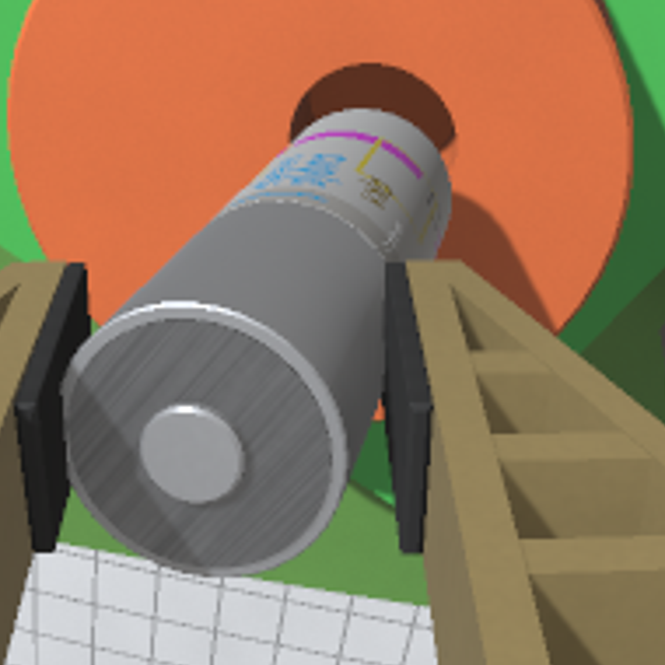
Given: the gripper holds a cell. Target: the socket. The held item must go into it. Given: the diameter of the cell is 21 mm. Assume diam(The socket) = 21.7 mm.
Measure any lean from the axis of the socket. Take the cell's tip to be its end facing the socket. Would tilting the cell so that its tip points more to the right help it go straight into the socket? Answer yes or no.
no
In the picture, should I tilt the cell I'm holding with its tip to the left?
Yes
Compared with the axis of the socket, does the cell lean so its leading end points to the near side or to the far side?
Far side
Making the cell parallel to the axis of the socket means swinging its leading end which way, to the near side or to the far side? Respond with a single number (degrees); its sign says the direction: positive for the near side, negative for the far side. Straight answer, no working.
9
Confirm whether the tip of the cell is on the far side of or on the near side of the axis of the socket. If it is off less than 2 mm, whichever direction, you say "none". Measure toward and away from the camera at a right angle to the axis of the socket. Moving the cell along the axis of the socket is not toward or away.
none
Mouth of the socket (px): [372, 142]
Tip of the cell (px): [364, 194]
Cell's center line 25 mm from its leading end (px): [324, 255]
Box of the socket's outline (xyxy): [289, 63, 456, 218]
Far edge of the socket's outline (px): [353, 215]
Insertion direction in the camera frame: [0.16, -0.49, 0.86]
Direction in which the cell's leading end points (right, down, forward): [0.22, -0.33, 0.92]
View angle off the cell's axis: 17 deg
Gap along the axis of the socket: 13.7 mm
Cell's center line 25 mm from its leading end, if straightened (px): [338, 295]
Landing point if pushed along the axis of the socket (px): [376, 151]
